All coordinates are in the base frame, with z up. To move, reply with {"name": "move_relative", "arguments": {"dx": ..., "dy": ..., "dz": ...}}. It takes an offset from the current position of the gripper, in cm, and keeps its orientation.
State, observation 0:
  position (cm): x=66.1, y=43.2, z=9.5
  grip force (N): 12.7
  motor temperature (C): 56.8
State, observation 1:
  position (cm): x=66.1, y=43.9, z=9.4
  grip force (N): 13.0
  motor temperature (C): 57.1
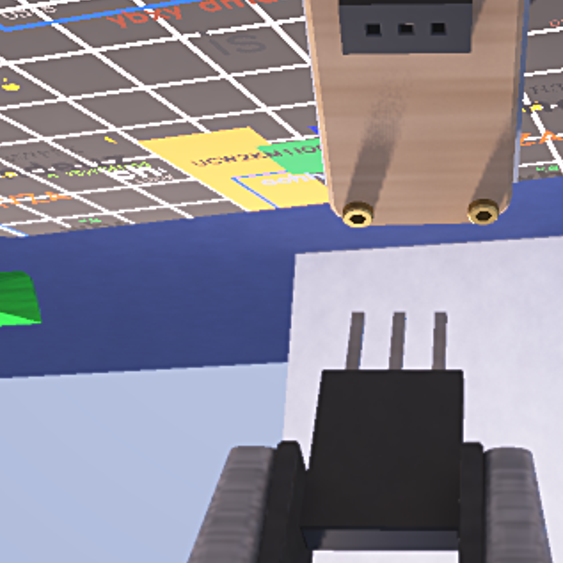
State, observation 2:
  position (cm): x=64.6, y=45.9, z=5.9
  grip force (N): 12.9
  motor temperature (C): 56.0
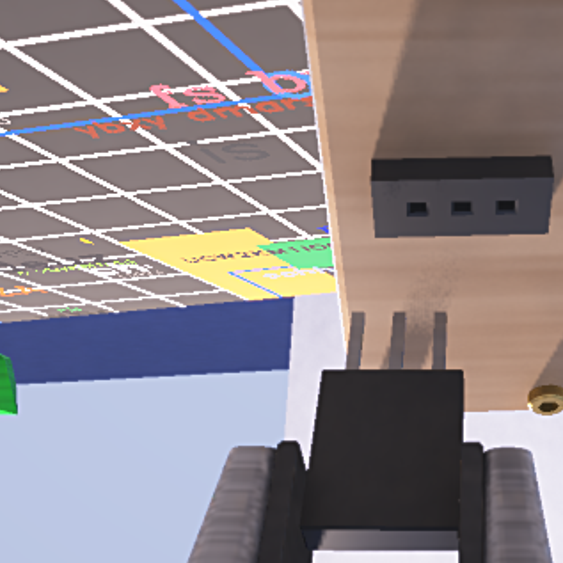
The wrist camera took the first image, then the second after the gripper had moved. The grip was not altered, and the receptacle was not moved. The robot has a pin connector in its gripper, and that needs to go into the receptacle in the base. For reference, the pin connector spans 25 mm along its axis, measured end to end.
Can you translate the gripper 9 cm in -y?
{"name": "move_relative", "arguments": {"dx": 0.0, "dy": -9.0, "dz": 0.0}}
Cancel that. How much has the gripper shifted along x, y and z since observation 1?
x=-1.5, y=2.0, z=-3.5
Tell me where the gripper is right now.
x=64.6, y=45.9, z=5.9
